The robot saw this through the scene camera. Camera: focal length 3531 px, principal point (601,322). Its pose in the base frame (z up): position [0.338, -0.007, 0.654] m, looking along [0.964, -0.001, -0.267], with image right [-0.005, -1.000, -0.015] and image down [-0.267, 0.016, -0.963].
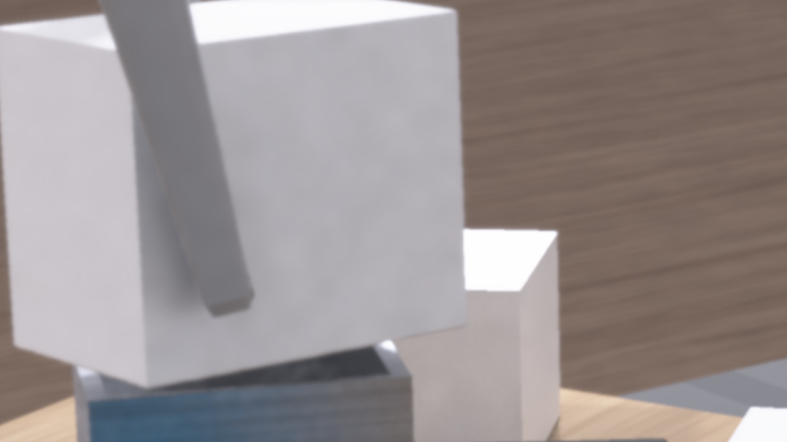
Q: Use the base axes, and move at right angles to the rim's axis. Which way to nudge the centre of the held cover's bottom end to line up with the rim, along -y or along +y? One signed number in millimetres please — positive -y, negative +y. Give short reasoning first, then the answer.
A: Move right ≈ -0.4 mm, along [0.10, -0.99, 0.00]
Move farther from the camera ≈ 2.7 mm, along [0.99, 0.10, 0.00]
y: -0.4 × -0.99 + 2.7 × 0.1 = 0.7 mm
Answer: -0.7
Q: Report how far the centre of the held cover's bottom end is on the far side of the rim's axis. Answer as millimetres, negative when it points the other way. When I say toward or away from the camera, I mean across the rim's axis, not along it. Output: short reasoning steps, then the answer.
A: Lower end at (242,337), rim at (239,362)
Gap along the axis ≈ 3.3 mm
Pushed straight on, it lands at (243,369)
Its miss has a component of 7.4 px closer to the camera
Scale that way ≈ 2.74 px/mm
Offset = 7.4 / 2.74 = 2.7 mm
Answer: -2.7
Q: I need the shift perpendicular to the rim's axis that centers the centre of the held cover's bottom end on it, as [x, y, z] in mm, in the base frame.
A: [2.7, 0.7, 0.0]
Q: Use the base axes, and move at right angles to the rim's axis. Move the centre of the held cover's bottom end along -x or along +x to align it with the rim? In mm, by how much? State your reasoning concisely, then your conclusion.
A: Move right ≈ -0.4 mm, along [0.10, -0.99, 0.00]
Move farther from the camera ≈ 2.7 mm, along [0.99, 0.10, 0.00]
x: -0.4 × 0.1 + 2.7 × 0.99 = 2.6 mm
Answer: +x, 2.6 mm
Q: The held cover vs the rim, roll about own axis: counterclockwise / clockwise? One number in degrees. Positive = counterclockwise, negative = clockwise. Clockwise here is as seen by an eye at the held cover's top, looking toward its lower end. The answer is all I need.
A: 26
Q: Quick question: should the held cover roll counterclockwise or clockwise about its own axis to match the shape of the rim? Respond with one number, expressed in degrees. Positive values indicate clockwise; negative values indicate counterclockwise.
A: 26
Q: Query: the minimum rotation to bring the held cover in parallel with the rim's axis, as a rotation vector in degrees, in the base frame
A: [1, -3, 0]
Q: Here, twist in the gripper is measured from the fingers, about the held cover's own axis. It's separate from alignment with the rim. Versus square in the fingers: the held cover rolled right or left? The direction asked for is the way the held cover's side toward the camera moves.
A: right
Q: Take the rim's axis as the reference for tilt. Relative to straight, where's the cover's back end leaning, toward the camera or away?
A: It's leaning away from the camera.
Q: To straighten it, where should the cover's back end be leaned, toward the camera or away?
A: It should be leaned toward the camera.
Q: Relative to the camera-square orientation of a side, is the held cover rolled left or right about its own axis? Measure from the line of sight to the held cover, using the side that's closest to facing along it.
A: right
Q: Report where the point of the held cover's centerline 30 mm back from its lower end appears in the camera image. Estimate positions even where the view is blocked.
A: (227,39)
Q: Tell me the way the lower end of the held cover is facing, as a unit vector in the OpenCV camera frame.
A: [0.03, 0.98, 0.22]
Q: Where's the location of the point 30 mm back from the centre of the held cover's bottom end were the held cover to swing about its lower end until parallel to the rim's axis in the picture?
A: (229,42)
